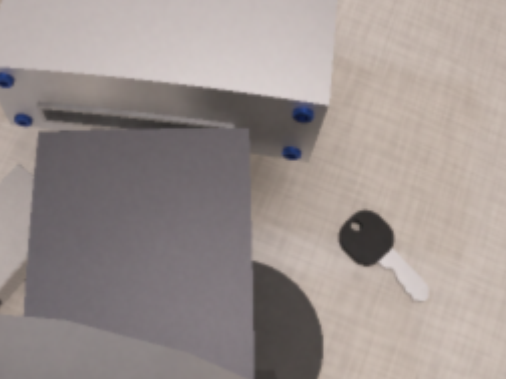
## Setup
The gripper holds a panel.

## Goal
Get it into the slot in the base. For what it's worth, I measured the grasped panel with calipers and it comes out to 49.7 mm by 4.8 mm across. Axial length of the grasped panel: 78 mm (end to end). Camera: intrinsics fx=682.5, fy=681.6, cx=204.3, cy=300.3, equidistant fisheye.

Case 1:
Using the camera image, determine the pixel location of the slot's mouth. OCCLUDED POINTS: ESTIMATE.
[135, 124]
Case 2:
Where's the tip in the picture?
[143, 132]
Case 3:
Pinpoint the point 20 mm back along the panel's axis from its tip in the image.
[140, 211]
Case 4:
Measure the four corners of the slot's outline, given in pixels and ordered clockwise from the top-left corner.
[41, 108], [230, 130], [229, 141], [46, 120]
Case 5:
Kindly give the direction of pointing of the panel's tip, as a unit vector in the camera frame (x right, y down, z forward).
[0.00, -0.97, 0.23]
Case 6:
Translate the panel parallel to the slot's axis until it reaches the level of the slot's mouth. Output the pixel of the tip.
[152, 90]
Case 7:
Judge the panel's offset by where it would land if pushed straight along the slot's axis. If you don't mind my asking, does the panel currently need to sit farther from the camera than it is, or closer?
farther
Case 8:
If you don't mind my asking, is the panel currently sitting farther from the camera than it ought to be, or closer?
closer
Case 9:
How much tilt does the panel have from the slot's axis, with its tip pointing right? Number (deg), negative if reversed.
-8
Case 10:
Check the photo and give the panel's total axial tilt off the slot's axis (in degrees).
8
